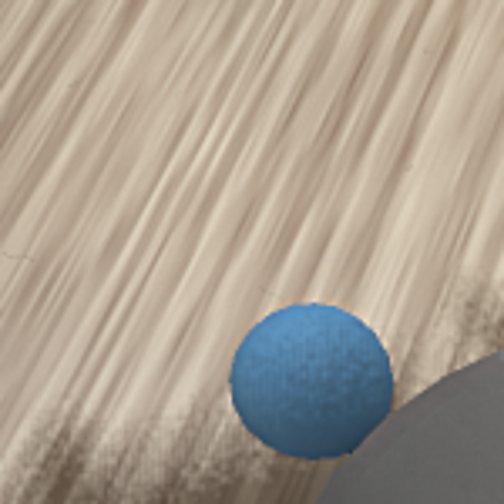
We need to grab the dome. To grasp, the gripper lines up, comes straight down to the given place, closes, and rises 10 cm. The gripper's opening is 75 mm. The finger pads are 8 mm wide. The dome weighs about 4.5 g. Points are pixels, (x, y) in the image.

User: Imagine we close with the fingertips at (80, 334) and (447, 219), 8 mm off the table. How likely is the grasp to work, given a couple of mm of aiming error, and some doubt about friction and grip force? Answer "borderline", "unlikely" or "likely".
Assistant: unlikely
